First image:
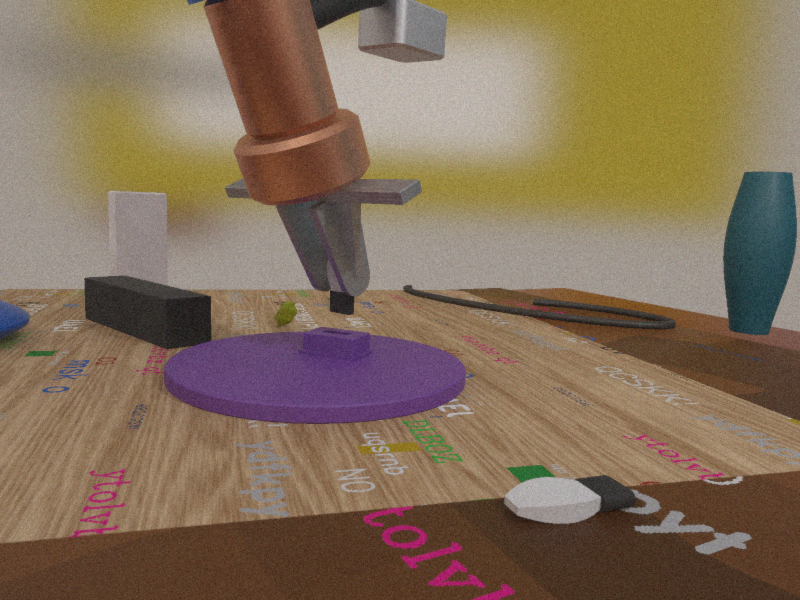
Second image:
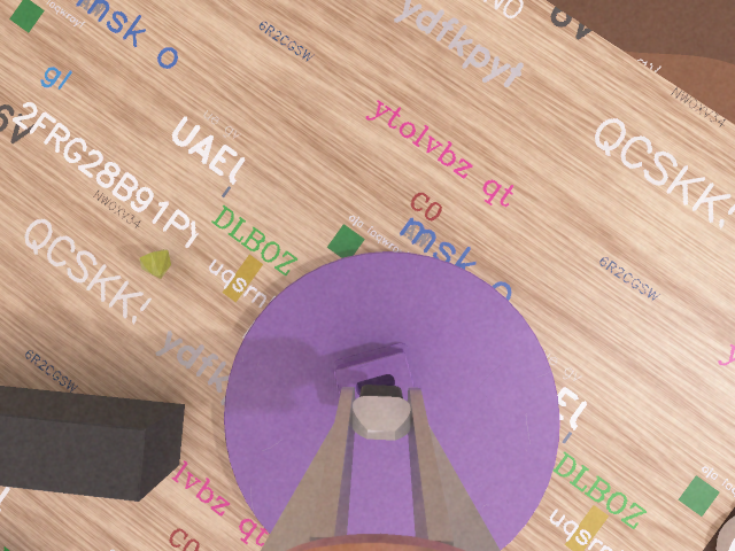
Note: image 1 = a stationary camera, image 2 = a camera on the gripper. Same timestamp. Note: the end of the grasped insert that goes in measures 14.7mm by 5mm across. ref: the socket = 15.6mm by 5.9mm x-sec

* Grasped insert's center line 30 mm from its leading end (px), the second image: (381, 425)
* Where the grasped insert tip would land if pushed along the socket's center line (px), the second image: (381, 383)
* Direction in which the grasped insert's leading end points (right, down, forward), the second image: [0.04, 0.02, 1.00]
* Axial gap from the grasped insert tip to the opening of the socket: 10 mm
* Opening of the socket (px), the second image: (375, 385)
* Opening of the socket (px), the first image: (336, 332)
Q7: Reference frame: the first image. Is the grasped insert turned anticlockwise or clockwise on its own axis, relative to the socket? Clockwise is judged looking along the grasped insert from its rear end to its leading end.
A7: Clockwise
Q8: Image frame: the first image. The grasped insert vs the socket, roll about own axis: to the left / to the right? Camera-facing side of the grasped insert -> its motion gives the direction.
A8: Left
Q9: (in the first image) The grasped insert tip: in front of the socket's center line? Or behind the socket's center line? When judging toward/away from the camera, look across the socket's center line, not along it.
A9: In front
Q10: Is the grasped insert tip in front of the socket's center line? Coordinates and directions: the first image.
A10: Yes
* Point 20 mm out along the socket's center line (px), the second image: (374, 402)
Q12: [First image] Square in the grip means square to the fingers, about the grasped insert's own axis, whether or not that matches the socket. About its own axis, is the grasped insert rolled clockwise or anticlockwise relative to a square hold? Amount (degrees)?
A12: Clockwise, 2°
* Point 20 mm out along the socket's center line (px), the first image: (337, 293)
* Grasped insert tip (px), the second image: (381, 391)
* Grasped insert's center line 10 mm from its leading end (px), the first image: (342, 293)
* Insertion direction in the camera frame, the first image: [-0.04, 0.99, 0.15]
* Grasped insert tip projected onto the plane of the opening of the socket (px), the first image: (341, 333)
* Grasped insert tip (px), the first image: (341, 312)
